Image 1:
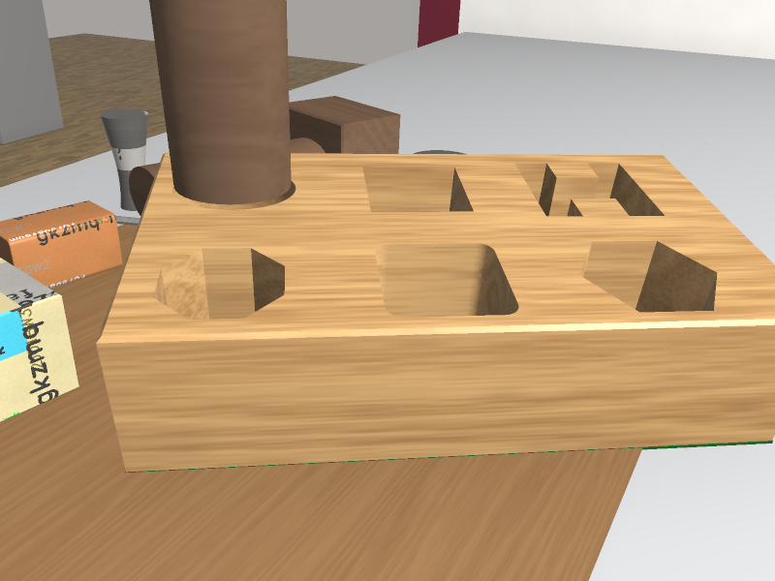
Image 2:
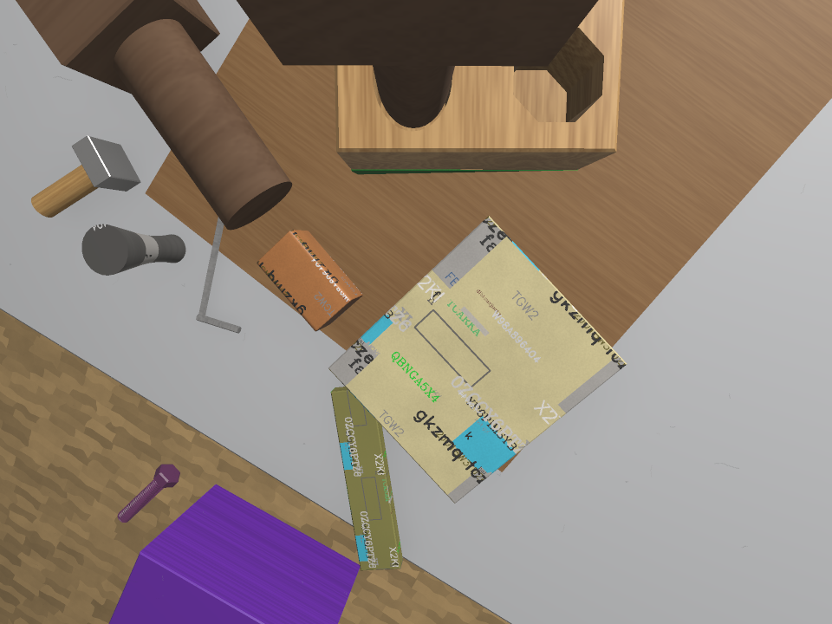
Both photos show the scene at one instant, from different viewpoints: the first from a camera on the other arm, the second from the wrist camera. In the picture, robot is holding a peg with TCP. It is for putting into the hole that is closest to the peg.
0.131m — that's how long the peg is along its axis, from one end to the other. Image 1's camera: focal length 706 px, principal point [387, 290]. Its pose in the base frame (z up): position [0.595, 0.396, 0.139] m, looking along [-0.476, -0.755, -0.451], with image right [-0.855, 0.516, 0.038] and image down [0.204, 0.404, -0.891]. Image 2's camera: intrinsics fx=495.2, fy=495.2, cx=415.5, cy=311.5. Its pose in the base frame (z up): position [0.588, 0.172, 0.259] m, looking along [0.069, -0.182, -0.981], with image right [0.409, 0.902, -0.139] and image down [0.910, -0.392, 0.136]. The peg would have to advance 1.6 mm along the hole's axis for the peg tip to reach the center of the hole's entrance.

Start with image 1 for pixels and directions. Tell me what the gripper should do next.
It's lined up and straight, so guide it straight in.

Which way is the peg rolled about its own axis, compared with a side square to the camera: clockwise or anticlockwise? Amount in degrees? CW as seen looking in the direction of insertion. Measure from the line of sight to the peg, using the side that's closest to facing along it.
clockwise, 6°
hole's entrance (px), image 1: [234, 188]
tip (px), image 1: [233, 184]
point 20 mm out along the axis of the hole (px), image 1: [230, 133]
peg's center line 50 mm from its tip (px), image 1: [221, 34]
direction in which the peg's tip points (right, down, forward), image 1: [-0.06, 0.81, 0.58]
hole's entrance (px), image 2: [412, 75]
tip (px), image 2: [413, 75]
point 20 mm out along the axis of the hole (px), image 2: [412, 55]
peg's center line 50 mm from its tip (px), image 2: [414, 15]
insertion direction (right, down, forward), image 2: [0.00, -0.14, 0.99]
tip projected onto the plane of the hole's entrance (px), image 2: [413, 76]
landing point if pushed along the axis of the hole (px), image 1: [233, 188]
